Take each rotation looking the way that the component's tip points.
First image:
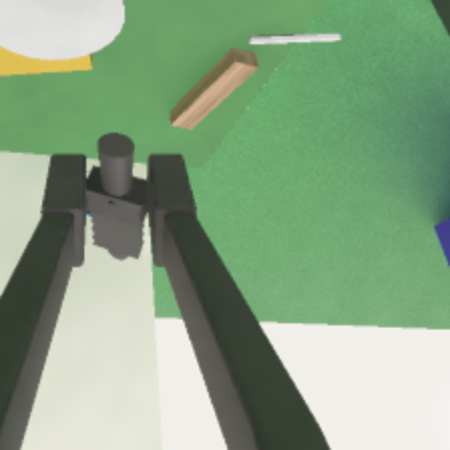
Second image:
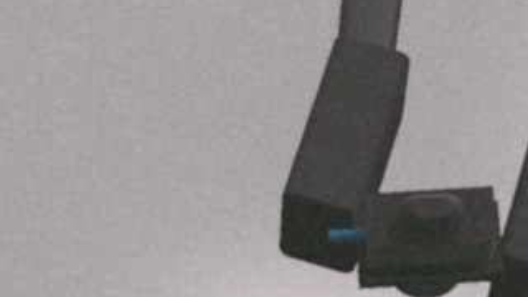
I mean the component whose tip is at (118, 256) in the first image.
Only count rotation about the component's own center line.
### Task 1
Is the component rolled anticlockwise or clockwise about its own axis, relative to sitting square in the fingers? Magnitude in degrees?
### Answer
Clockwise, 20°
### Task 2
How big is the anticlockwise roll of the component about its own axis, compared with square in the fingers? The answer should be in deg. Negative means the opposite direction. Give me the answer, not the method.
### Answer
-20
